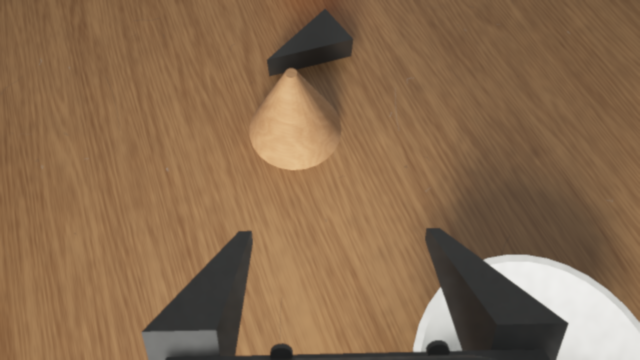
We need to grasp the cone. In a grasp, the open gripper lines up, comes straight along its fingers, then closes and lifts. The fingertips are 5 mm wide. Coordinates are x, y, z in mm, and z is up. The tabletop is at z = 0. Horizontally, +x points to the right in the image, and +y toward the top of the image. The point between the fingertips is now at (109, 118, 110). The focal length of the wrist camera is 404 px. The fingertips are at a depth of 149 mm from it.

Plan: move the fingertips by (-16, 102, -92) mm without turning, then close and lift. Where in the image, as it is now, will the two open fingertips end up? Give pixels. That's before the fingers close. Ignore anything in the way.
(257, 129) and (351, 128)

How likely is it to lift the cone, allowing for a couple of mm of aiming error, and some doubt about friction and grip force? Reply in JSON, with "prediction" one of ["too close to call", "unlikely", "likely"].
{"prediction": "unlikely"}
